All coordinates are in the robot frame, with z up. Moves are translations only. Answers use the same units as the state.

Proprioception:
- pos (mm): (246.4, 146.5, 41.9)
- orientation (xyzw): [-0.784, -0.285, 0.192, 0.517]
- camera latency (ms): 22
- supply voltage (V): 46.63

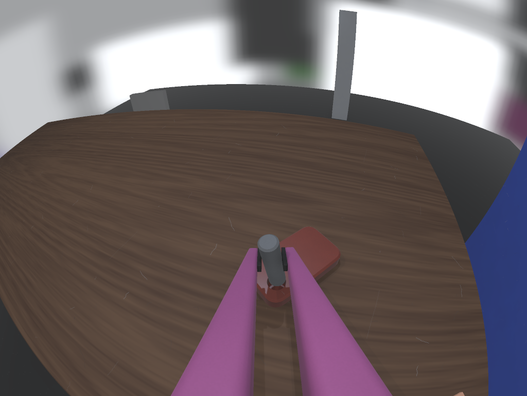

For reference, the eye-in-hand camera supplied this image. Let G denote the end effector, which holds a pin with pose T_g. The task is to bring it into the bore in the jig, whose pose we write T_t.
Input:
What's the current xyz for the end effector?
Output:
(246.4, 146.5, 41.9)
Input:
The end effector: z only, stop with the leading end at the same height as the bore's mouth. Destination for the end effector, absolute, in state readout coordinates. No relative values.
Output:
(246.4, 146.5, 39.9)
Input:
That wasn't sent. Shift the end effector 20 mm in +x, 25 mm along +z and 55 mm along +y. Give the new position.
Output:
(266.4, 201.5, 66.9)
